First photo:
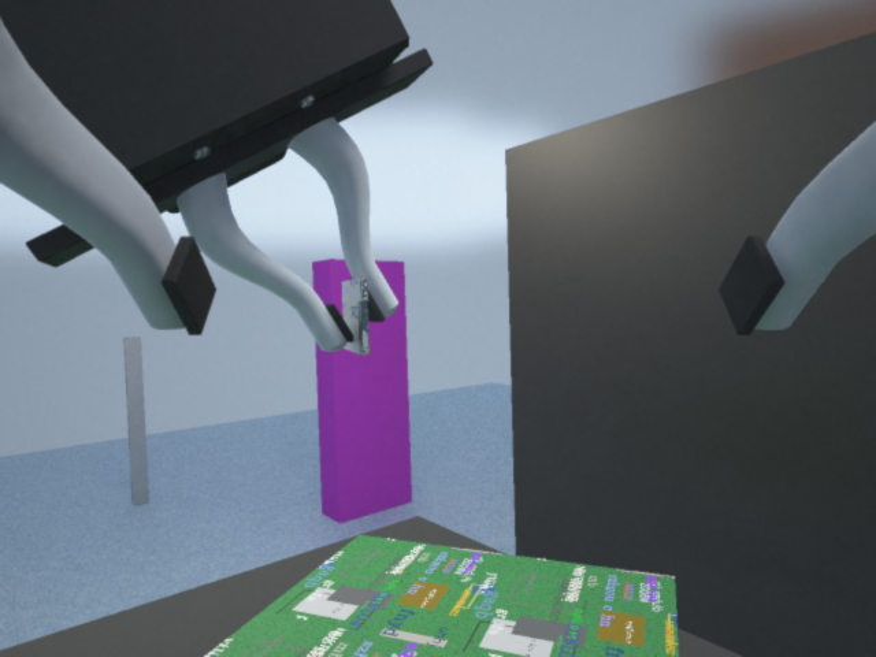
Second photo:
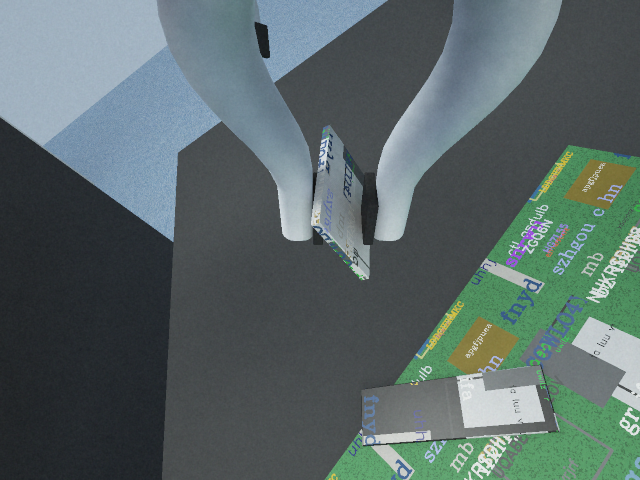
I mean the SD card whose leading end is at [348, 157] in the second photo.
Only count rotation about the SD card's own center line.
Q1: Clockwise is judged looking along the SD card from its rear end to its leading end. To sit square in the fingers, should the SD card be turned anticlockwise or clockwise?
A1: clockwise

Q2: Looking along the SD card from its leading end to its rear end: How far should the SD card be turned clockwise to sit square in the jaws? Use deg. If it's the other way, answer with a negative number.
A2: -31

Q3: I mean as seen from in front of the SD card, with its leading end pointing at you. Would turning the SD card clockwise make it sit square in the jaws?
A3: no
